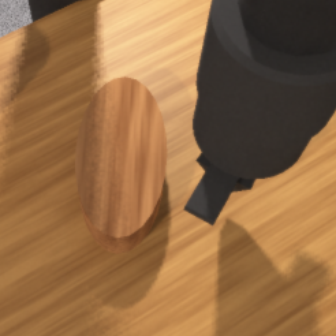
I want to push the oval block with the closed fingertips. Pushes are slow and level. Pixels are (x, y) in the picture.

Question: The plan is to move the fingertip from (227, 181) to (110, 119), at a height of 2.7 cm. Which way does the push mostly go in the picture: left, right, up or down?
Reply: left

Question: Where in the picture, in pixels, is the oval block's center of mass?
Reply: (121, 163)

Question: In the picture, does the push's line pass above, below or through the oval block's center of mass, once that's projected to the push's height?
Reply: Above it

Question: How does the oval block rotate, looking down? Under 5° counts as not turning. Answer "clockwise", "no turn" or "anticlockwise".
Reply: anticlockwise
